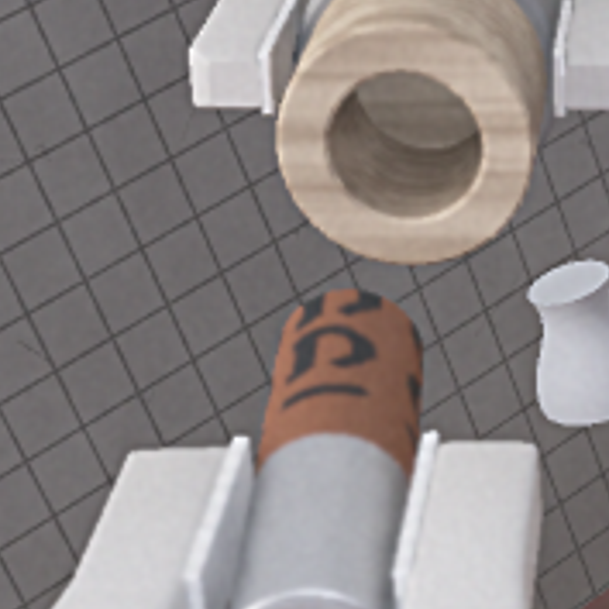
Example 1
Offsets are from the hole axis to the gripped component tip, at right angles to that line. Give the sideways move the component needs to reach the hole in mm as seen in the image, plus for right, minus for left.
-1 mm
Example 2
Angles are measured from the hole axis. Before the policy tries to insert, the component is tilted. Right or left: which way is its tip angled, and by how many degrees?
Left, 4.0 degrees
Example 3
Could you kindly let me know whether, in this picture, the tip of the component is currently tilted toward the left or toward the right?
The tip is tilted toward the left.
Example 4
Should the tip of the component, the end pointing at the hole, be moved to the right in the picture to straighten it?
Yes
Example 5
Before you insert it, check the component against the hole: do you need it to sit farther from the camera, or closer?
Closer
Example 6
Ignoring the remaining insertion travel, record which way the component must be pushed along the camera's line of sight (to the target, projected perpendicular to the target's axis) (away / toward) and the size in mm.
Toward, 2 mm
